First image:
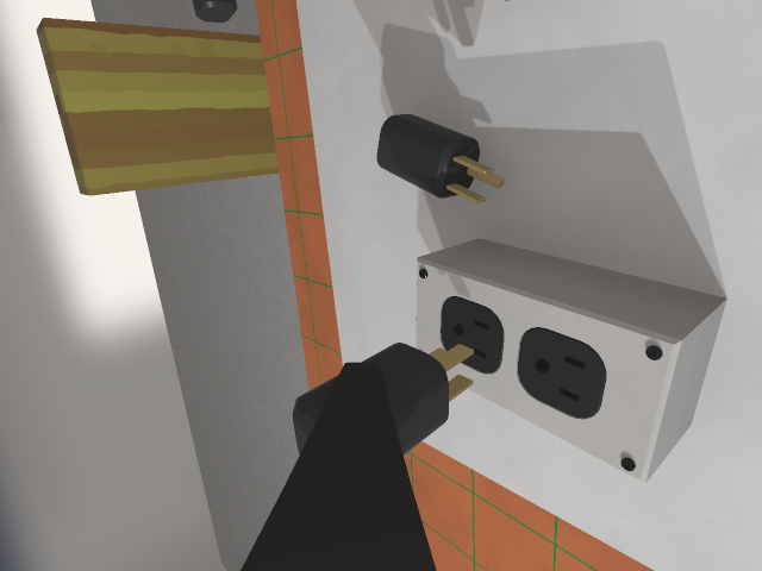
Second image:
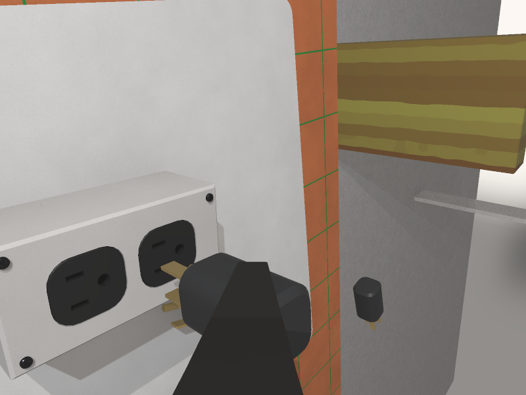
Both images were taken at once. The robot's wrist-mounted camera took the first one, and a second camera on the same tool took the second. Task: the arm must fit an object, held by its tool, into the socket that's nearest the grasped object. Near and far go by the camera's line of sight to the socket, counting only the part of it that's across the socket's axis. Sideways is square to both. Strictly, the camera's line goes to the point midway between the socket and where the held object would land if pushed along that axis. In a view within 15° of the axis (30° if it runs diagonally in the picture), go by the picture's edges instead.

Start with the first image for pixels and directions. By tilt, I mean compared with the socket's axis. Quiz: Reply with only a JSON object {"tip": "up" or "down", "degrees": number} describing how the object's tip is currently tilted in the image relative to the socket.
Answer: {"tip": "up", "degrees": 4}

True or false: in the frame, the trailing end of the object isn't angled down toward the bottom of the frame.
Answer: False

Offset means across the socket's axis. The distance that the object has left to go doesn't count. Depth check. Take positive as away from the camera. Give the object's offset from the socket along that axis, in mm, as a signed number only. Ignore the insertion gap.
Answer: -6.6
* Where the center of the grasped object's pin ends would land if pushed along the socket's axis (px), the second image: (154, 260)
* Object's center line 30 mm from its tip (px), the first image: (398, 396)
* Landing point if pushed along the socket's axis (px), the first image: (487, 341)
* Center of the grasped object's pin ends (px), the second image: (179, 274)

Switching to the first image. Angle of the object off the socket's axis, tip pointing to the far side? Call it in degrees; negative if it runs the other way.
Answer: 0
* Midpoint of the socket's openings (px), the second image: (169, 253)
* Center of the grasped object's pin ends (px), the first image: (455, 358)
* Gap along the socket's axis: 19.1 mm
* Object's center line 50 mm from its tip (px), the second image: (262, 317)
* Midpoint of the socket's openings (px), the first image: (469, 334)
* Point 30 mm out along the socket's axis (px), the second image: (211, 273)

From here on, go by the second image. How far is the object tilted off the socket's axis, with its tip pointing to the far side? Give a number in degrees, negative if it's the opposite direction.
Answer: 4

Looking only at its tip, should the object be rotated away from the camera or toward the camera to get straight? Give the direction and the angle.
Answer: Toward the camera, 4°
